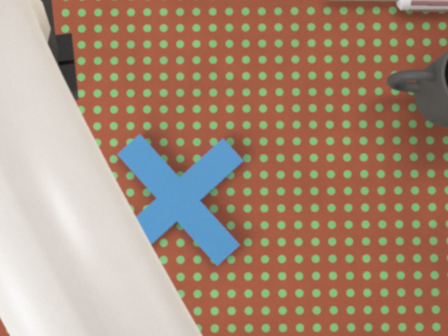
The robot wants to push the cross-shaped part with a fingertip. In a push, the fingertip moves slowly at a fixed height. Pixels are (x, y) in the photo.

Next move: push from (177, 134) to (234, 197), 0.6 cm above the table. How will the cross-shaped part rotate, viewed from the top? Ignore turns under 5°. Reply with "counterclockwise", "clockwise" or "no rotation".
clockwise
